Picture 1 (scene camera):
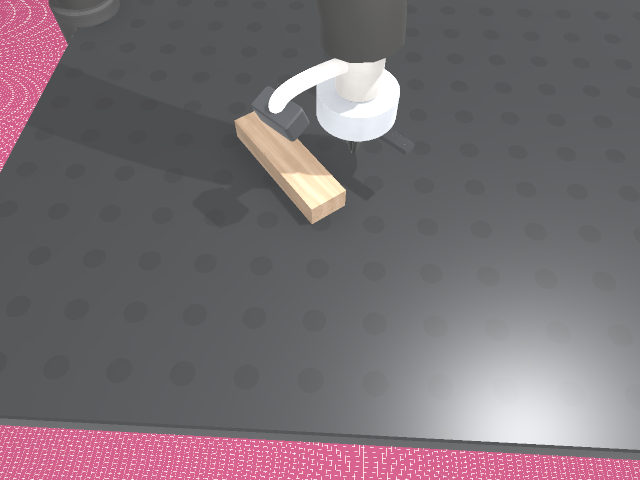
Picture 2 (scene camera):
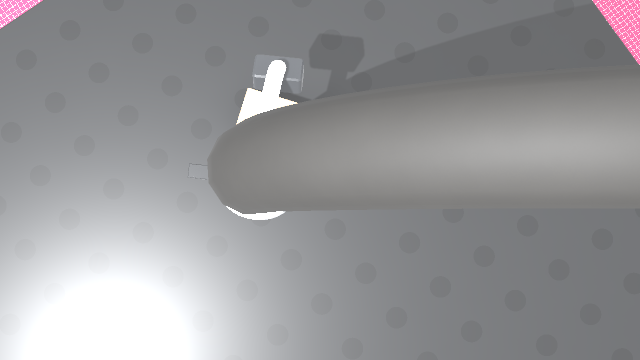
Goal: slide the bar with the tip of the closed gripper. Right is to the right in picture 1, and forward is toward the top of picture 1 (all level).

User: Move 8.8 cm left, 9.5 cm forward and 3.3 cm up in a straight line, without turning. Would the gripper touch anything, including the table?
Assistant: No.
